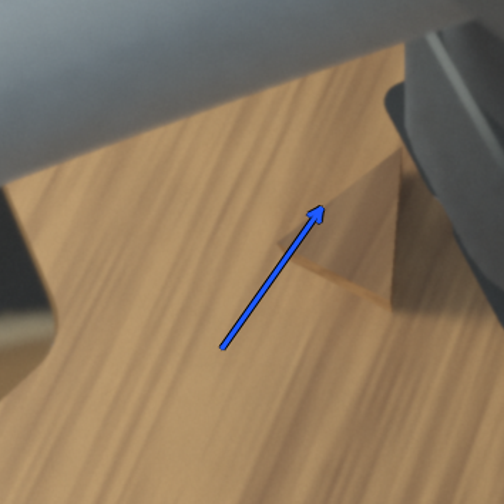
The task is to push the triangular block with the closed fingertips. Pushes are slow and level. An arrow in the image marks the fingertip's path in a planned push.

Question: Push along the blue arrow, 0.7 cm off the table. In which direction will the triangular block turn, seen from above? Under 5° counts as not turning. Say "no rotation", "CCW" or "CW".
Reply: CW
